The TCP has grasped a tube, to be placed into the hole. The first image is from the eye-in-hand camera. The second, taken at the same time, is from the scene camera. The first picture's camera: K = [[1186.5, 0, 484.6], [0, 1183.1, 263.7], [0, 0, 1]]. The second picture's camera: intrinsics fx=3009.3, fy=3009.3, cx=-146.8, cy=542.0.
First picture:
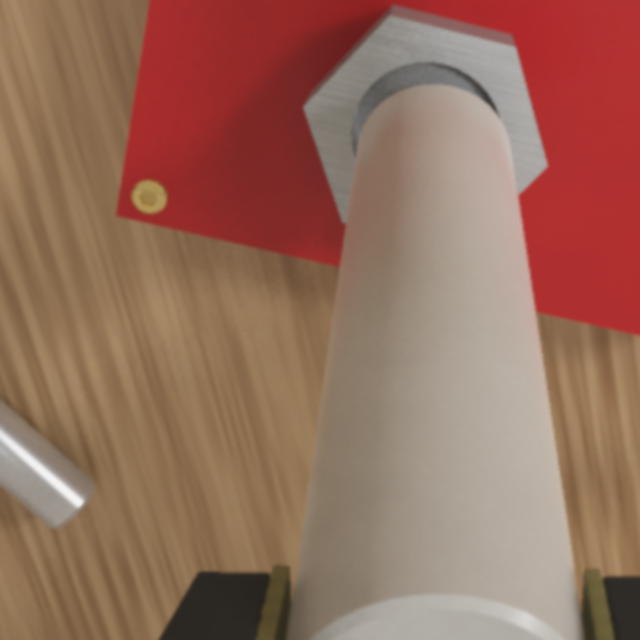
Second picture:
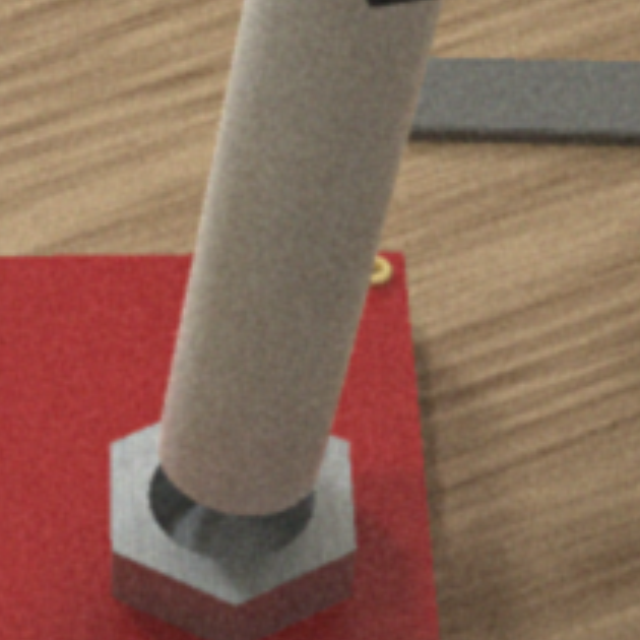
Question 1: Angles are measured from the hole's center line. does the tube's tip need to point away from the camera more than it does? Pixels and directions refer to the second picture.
yes
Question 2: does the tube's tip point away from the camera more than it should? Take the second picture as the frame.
no
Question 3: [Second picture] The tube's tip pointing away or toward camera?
toward
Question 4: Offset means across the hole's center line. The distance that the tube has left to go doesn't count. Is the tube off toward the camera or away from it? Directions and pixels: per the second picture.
away
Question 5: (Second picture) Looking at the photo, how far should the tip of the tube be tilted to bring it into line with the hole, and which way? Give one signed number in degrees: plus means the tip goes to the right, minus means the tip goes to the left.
7°
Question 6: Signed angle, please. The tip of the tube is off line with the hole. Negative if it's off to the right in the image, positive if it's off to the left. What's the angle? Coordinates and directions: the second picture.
7°
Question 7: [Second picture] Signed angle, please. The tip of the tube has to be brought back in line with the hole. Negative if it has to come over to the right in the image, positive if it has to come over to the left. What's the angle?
-7°
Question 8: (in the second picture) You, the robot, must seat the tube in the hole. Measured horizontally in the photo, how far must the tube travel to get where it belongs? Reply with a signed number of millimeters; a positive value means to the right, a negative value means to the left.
-0.8 mm
